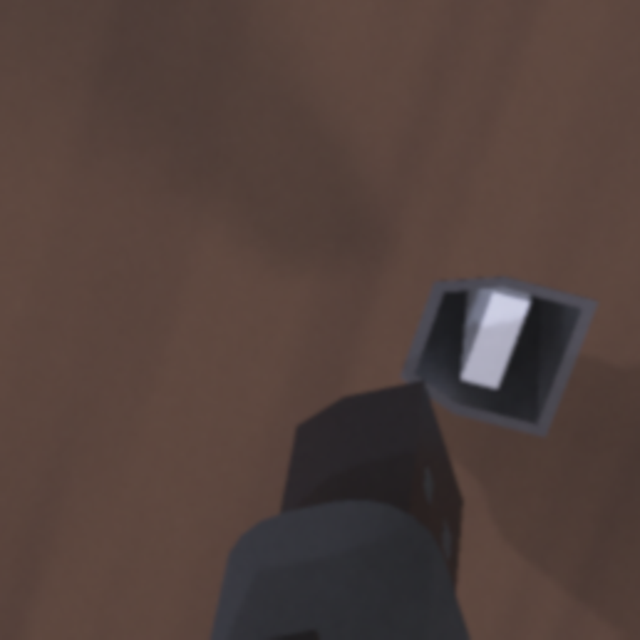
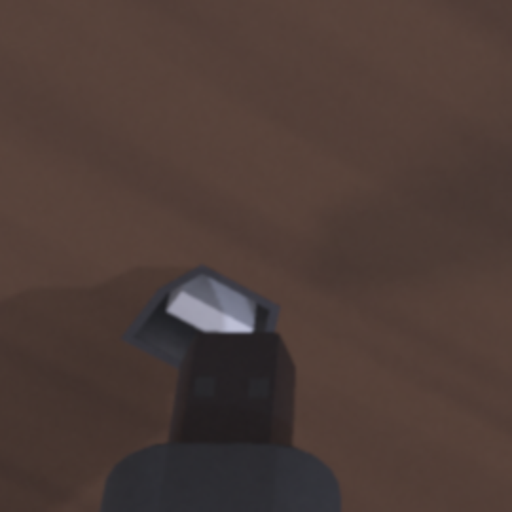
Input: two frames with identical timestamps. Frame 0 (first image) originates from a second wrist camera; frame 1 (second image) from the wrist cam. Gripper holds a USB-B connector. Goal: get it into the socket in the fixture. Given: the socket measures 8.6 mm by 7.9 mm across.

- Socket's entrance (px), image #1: x=494, y=349
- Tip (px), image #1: x=378, y=451
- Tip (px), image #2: x=238, y=371
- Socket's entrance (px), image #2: x=208, y=327
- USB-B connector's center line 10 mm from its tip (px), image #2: x=226, y=479
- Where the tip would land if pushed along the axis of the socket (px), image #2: x=251, y=273
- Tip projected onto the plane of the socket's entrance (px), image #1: x=394, y=323

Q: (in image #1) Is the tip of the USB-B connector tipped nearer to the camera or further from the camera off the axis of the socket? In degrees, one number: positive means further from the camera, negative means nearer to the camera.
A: 1

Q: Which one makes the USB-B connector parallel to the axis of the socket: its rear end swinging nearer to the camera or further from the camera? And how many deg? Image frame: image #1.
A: Further, 1°

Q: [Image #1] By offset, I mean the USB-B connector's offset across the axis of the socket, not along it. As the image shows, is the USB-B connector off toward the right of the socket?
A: No

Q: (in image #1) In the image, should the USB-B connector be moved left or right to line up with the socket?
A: Right

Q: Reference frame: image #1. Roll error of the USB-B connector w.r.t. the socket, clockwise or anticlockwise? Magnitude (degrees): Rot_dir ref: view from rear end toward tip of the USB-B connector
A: Anticlockwise, 32°

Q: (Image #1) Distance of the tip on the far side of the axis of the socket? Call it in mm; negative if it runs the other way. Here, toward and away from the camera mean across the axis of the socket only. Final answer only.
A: -1.3

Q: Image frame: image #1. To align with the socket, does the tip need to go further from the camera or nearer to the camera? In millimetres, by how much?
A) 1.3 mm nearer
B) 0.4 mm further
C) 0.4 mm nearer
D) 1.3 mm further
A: D

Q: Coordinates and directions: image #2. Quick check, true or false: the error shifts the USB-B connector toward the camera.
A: True

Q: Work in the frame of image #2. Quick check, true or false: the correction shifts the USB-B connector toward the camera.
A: False
